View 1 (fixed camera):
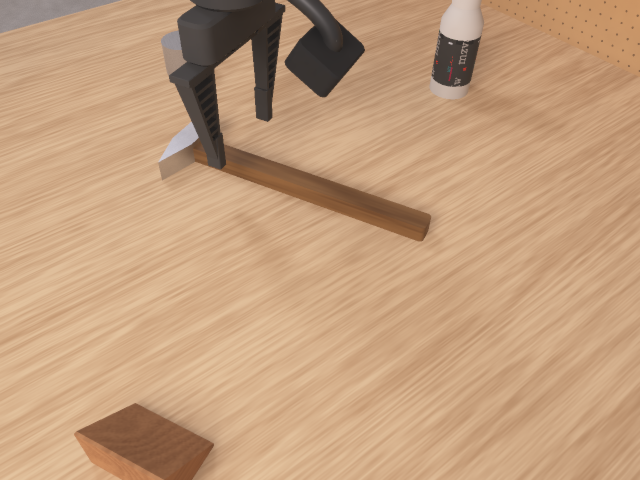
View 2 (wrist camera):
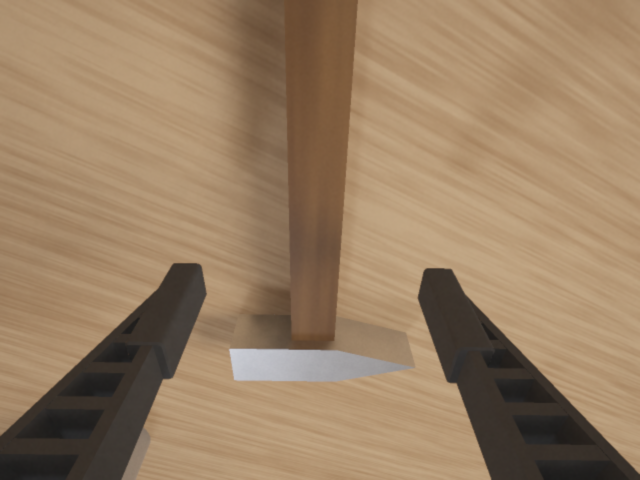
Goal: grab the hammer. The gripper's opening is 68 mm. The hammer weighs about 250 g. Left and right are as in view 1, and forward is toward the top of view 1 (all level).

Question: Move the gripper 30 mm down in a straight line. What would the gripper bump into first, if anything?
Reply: Nothing
